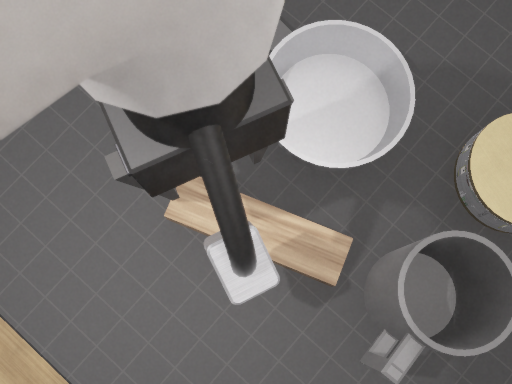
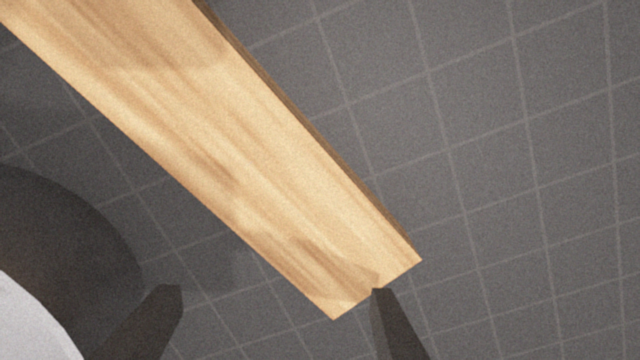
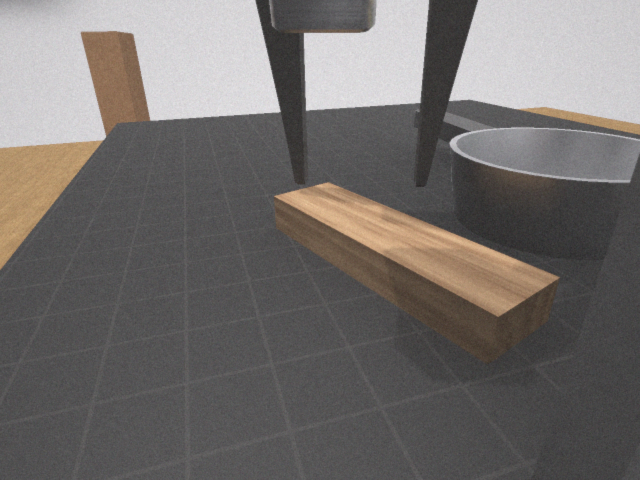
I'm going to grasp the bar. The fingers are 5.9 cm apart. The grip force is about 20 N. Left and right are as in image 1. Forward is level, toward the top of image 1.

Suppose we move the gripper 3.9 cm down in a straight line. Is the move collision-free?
No.
